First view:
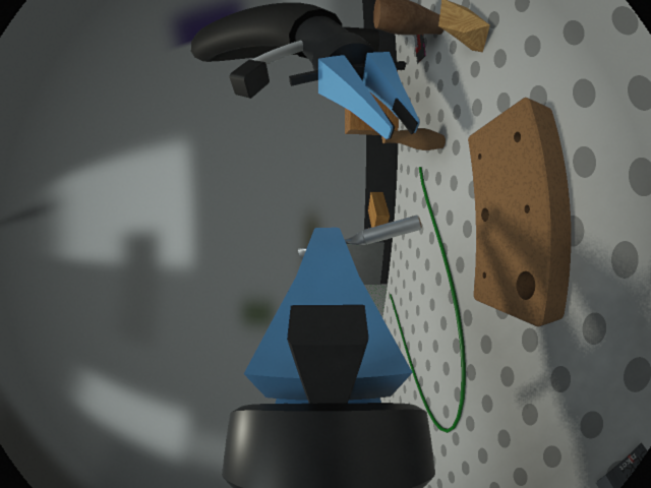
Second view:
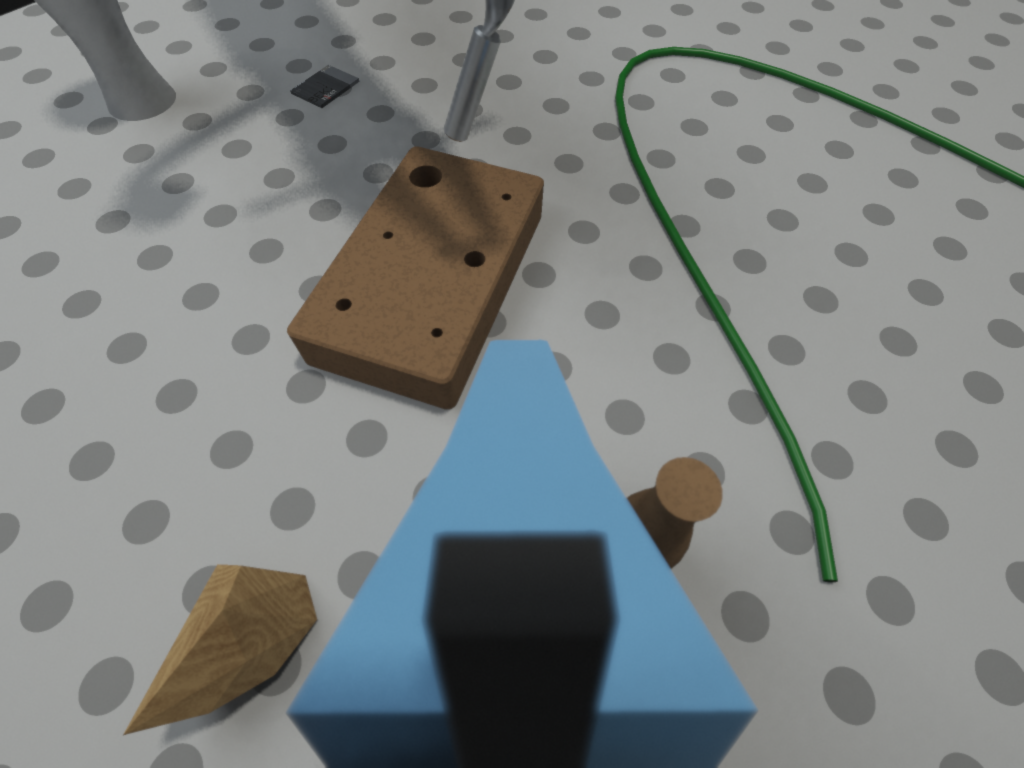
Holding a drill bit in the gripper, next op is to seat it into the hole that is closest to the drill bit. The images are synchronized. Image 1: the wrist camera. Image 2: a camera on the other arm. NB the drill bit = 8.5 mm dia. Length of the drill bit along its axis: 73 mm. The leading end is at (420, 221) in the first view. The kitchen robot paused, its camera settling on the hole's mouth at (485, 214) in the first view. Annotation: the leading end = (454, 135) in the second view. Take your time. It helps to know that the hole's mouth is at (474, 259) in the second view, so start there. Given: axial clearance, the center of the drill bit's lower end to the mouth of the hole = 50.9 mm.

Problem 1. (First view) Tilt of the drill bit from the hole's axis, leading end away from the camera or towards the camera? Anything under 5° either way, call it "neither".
towards

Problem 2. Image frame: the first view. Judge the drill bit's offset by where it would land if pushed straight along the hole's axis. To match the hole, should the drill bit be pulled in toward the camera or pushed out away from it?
Pushed out

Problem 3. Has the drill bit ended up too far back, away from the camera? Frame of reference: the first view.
No

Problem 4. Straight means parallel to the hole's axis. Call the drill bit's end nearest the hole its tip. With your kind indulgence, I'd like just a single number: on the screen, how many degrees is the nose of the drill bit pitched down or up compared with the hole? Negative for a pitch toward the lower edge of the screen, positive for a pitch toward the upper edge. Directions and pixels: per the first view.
+16°

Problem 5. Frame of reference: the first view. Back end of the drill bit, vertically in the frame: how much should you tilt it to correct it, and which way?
16°, up
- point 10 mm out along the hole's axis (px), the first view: (473, 214)
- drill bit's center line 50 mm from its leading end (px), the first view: (336, 245)
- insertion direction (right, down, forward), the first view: [1.00, -0.01, 0.00]
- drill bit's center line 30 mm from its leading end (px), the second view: (485, 42)
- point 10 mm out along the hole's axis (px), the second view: (473, 241)
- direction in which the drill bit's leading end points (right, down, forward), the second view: [-0.38, 0.58, 0.72]
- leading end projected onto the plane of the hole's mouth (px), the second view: (465, 244)
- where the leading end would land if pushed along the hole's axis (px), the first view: (491, 223)
